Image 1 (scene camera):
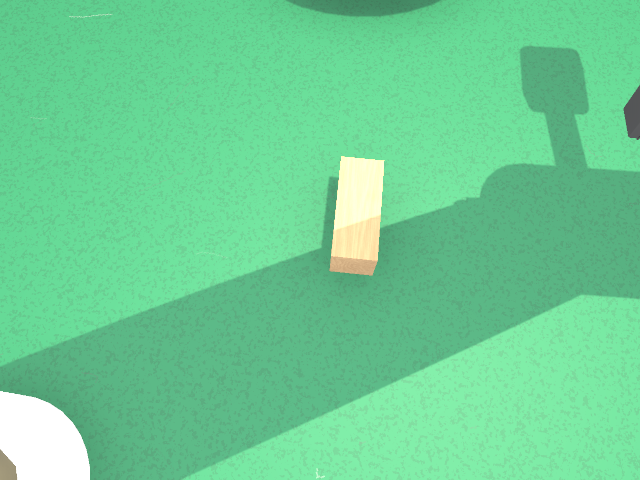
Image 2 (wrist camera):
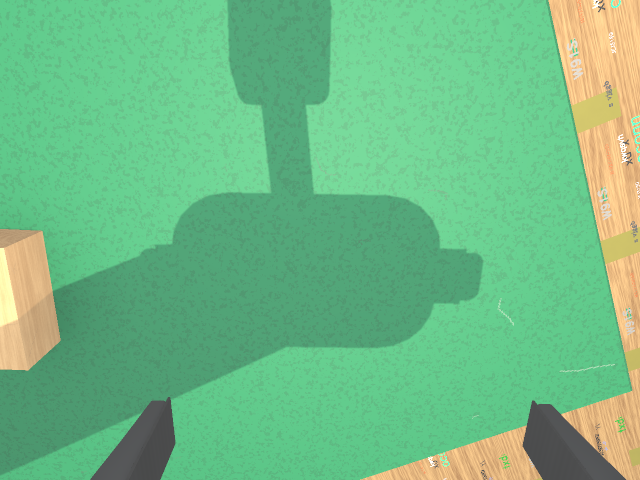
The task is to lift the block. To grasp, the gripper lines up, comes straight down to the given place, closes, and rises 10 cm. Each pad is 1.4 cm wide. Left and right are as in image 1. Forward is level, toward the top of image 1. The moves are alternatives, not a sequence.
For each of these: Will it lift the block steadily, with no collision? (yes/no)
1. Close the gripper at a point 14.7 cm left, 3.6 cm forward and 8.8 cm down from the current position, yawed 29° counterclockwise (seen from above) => no
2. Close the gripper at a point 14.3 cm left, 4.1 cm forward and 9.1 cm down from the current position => no
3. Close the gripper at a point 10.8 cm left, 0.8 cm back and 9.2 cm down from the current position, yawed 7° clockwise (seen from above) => no
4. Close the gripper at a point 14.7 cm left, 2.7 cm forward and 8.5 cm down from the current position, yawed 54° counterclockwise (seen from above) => no
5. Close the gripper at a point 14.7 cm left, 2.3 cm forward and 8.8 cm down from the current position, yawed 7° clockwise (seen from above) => yes
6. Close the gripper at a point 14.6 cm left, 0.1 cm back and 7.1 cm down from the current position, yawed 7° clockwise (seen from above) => no
